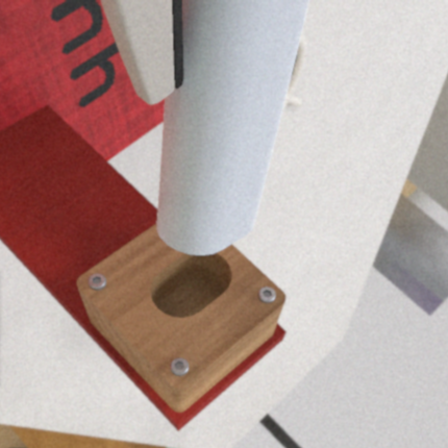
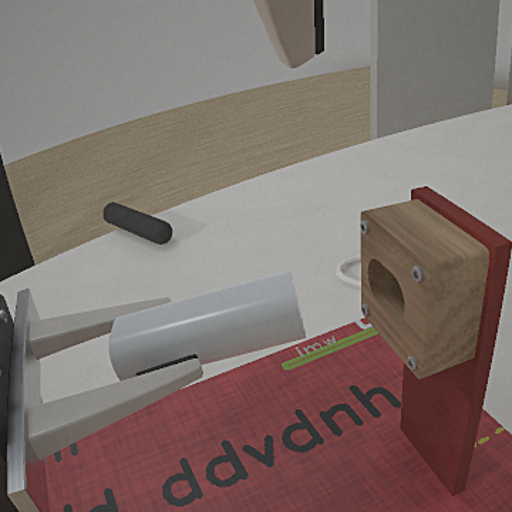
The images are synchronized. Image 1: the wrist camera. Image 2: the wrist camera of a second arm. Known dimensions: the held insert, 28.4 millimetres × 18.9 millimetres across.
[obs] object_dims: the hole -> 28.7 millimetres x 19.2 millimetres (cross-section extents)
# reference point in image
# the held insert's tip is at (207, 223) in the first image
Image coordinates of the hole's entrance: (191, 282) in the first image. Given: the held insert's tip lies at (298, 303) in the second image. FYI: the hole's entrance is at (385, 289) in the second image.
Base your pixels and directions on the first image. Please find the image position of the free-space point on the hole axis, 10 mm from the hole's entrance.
(192, 265)
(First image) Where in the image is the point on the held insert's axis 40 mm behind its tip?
(233, 53)
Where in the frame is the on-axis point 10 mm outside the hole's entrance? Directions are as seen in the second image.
(361, 296)
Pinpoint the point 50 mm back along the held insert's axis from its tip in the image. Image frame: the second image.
(163, 338)
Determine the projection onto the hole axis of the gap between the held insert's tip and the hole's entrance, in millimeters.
34.7 mm
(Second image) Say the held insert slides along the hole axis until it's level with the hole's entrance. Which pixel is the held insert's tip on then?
(385, 278)
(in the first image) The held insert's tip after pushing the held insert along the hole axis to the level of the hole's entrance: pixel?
(202, 292)
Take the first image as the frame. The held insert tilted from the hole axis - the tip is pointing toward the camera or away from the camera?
toward
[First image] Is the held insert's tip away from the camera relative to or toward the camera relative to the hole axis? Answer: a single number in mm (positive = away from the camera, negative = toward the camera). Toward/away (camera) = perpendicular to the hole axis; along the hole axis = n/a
-3.4
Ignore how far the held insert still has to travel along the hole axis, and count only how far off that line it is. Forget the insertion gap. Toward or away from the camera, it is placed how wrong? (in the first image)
Too much toward the camera
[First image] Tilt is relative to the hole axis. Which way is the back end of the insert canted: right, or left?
It's canted right.
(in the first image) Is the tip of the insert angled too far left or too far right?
Too far left
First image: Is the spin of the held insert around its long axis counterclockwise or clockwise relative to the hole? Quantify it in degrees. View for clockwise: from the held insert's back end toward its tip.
counterclockwise, 3°
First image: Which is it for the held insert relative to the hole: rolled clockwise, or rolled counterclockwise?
counterclockwise
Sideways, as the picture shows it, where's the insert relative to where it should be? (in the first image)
Too far right
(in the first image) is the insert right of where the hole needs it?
yes
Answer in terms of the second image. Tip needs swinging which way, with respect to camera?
Away from the camera.
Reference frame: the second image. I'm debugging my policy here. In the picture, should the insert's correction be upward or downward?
Downward
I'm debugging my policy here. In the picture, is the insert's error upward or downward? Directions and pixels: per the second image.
Upward
